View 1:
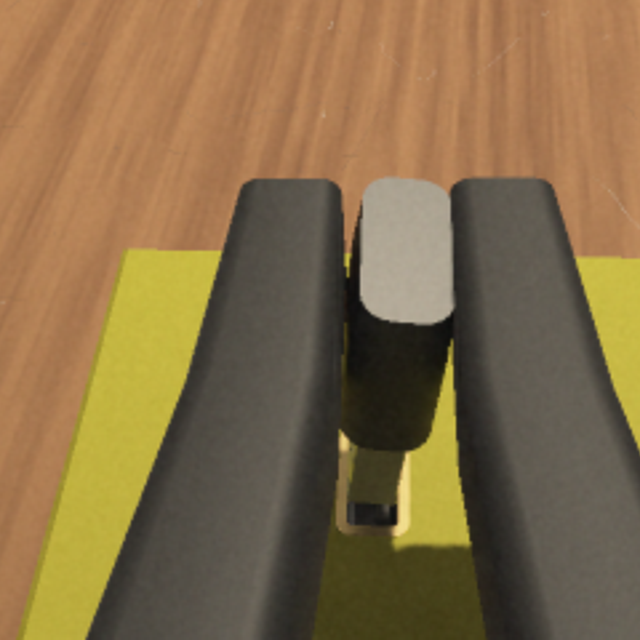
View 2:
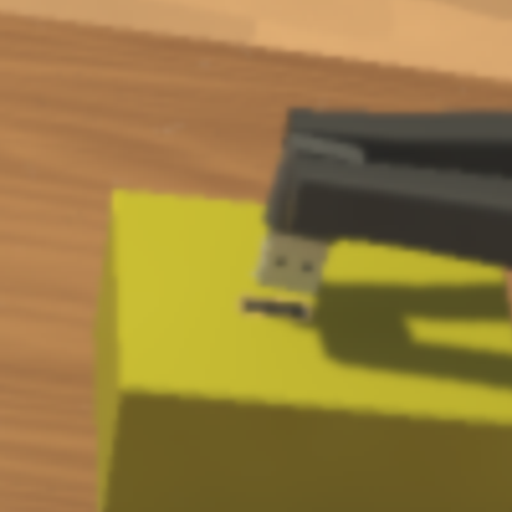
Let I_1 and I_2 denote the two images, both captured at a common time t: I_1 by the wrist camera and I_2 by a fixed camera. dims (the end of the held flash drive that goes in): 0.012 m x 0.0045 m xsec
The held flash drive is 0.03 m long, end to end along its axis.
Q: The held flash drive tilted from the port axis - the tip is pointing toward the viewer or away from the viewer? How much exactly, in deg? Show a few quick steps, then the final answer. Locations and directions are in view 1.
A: If it were straight, the held flash drive would be seen about 38° from end-on
It's seen about 31° from end-on
Its top leans 38 - 31 = 7° toward the viewer, so its tip points away from the viewer
So: Away, 7°
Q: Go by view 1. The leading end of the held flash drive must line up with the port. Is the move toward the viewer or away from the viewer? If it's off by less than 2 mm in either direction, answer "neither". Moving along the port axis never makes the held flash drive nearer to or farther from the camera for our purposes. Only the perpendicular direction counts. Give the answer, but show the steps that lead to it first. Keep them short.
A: View 1: tip at [372, 444], port at [374, 470]
View 2: tip at [284, 285], port at [274, 307]
Let g be the gap along the axis, d the offset away from view 1's camera, and s the offset to the right in view 1
s ≈ -0.1 mm
In view 1 it looks 2.3 mm out along the axis: 0.6 g + 0.8 d = 2.3
In view 2 it looks 4.5 mm out along the axis: 0.84 g - 0.12 d + 0.53 s = 4.5
Solving: g = 5.3 mm, d = -1.1 mm
So: neither
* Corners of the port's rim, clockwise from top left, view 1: [352, 417], [400, 418], [398, 527], [346, 525]
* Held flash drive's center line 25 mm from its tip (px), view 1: [400, 283]
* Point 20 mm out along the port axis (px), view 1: [368, 326]
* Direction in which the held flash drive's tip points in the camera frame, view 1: [-0.05, 0.75, 0.65]
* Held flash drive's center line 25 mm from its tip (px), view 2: [319, 170]
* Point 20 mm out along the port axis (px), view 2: [290, 220]
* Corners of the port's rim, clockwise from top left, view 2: [242, 297], [305, 303], [307, 317], [243, 311]
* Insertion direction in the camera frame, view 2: [-0.15, 0.78, 0.61]
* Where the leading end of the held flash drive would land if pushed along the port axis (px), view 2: [280, 308]
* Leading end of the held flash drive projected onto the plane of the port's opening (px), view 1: [373, 480]
